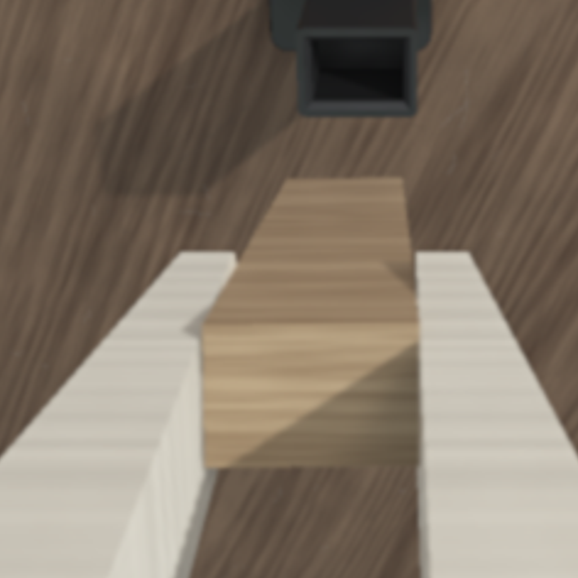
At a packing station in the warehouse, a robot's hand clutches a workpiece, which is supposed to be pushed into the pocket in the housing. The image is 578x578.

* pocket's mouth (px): (357, 73)
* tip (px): (344, 216)
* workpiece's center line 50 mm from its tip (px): (330, 292)
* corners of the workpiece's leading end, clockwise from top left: (286, 178), (402, 177), (402, 255), (287, 255)
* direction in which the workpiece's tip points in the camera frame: [-0.01, -0.07, 1.00]
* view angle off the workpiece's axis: 12 degrees
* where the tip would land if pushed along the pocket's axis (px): (359, 71)
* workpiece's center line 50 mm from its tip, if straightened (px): (327, 397)
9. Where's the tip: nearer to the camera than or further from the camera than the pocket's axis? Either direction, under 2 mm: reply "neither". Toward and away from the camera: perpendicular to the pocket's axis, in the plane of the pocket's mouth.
neither
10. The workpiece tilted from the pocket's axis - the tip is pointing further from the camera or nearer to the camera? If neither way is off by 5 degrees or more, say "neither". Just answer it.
further
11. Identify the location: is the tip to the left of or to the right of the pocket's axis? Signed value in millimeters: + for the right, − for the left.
0.4
